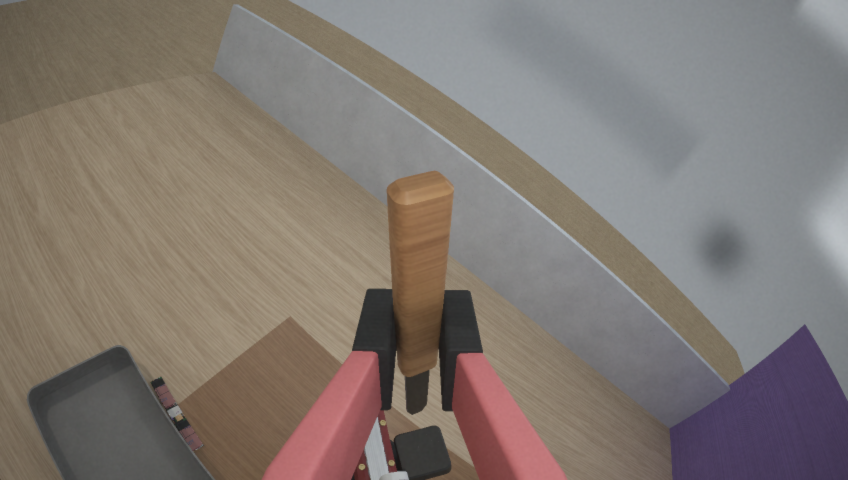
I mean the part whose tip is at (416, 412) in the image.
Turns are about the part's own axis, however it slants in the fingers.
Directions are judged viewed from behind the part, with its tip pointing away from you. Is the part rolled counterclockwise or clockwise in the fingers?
Counterclockwise
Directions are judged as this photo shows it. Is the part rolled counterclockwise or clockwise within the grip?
Counterclockwise
